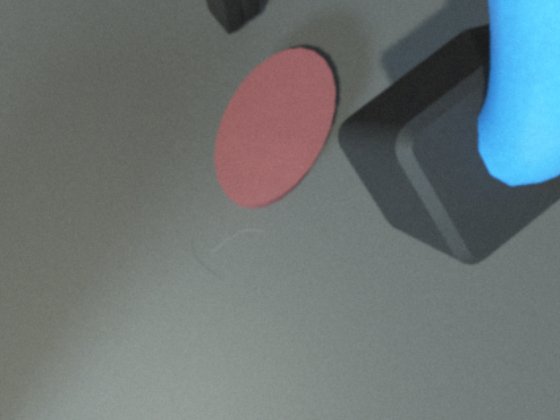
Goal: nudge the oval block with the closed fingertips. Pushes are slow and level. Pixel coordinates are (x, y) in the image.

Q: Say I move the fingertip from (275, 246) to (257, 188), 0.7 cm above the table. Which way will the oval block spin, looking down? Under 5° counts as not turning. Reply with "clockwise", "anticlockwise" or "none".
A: clockwise
